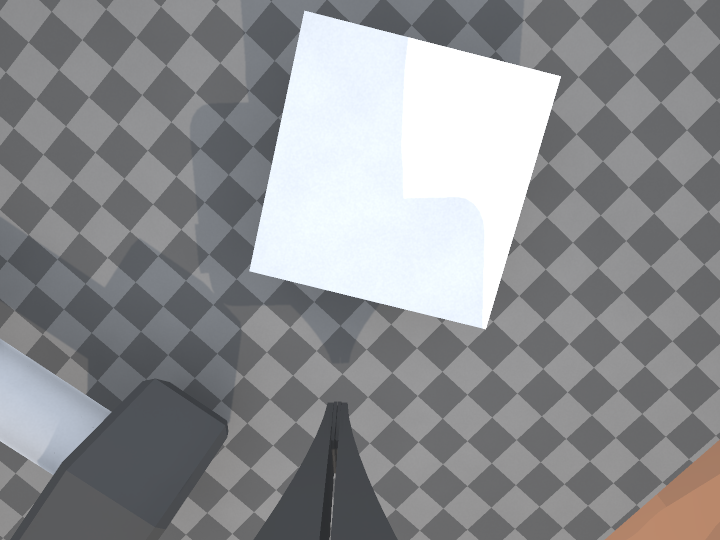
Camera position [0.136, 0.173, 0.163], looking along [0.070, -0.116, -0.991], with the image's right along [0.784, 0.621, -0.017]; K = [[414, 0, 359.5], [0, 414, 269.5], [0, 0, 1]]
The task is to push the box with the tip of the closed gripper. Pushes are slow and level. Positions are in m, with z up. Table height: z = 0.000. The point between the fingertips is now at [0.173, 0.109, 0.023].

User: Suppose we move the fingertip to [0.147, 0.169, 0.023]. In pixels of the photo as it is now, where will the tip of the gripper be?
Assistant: [385, 241]

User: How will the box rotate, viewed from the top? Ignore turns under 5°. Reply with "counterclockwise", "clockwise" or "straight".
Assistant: straight

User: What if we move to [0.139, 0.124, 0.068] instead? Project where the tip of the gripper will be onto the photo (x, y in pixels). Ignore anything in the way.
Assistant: [251, 381]

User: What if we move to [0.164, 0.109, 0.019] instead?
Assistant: [320, 398]

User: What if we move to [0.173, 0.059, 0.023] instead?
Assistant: [256, 515]
